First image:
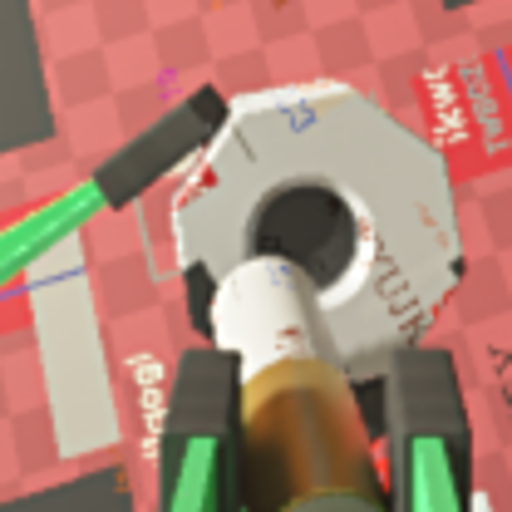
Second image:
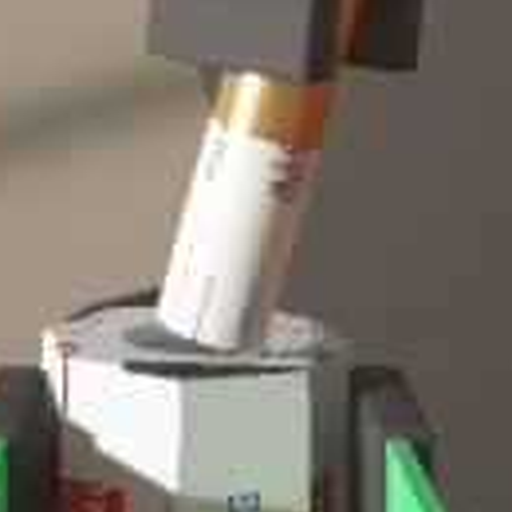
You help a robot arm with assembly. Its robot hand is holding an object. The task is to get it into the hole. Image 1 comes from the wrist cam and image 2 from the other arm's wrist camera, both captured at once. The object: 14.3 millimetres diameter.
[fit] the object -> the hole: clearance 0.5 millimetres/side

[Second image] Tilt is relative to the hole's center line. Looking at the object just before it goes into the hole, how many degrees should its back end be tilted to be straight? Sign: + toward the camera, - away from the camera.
-5.7°
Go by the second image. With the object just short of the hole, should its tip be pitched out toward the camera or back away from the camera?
Out toward the camera
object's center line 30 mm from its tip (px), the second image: (274, 100)
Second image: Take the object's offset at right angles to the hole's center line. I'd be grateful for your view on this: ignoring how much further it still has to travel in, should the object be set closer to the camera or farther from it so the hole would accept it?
farther
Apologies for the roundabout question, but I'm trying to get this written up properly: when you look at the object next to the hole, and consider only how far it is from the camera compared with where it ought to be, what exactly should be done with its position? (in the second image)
Move it farther from the camera
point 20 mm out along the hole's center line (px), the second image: (191, 186)
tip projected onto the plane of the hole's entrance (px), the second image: (210, 354)
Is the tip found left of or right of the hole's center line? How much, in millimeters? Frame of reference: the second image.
right, 2.7 mm
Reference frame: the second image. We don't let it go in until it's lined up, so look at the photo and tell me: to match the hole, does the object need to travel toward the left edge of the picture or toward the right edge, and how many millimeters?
Toward the left edge, 2.7 mm
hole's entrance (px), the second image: (189, 336)
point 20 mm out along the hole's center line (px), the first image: (321, 268)
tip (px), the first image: (266, 307)
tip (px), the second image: (210, 329)
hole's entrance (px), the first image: (309, 242)
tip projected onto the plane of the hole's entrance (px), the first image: (265, 302)
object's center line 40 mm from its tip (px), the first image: (313, 492)
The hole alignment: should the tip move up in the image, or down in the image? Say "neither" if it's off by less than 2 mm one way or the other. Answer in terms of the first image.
up
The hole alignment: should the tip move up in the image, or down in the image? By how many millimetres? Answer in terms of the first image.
up, 7.9 mm
